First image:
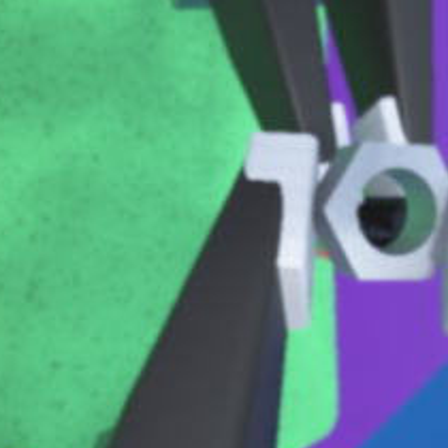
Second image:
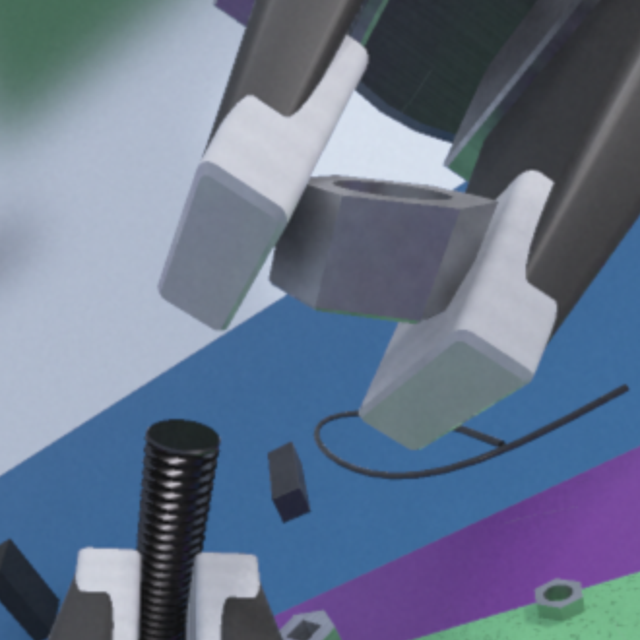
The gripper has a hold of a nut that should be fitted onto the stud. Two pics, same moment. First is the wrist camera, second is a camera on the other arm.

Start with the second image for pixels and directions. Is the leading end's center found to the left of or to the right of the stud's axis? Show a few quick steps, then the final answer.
Leading end at (360, 296), stud at (183, 434)
Gap along the axis ≈ 14.3 mm
Pushed straight on, it lands at (311, 463)
Its miss has a component of 131.7 px to the right
Scale that way ≈ 10.23 px/mm
Offset = 131.7 / 10.23 = 12.9 mm
Final answer: Right
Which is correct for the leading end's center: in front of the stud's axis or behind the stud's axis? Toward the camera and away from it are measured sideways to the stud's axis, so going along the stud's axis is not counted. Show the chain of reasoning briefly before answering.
The second image: leading end at (360, 296), stud at (183, 434)
The first image: leading end at (370, 210), stud at (420, 226)
Let g be the gap along the axis, d the offset away from the second image's camera, and s the offset to the right in the second image
s ≈ 12.9 mm
In the second image it looks 11.7 mm out along the axis: 0.91 g + 0.41 d - 0.05 s = 11.7
In the first image it looks -1.2 mm across the axis (down is positive): 1.0 d + 0.05 s = -1.2
Solving: g = 14.4 mm, d = -1.8 mm
Final answer: In front
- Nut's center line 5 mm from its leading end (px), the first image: (390, 211)
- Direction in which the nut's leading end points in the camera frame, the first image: [-0.37, -0.06, 0.93]
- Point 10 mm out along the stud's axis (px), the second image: (196, 326)
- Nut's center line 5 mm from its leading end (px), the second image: (382, 220)
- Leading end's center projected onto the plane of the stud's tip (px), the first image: (327, 208)
